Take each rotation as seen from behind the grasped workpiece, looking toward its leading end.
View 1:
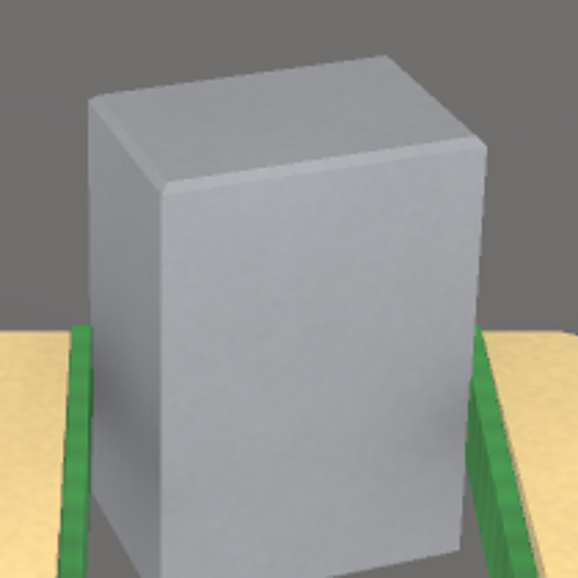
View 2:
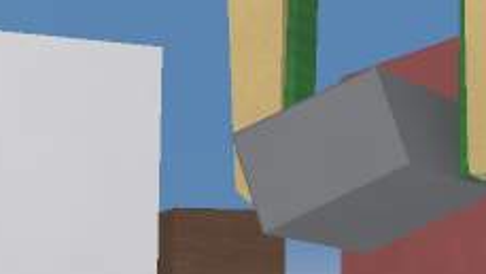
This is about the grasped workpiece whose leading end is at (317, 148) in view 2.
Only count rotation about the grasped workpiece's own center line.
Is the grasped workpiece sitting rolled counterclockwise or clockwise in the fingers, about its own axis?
Clockwise

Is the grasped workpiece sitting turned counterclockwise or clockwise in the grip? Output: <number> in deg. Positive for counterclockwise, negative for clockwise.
-19
